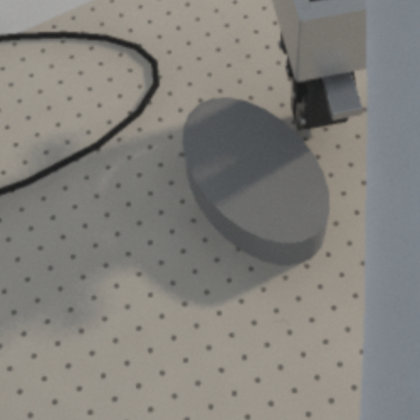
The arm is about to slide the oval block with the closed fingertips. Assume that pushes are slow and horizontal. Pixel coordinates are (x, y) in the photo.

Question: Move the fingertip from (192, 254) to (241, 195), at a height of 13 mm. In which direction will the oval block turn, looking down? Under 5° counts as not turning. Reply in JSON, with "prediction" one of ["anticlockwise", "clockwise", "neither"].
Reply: {"prediction": "neither"}

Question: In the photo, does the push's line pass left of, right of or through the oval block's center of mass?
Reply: Through it

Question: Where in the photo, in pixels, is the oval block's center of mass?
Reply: (254, 179)

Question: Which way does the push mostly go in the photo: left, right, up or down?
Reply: up
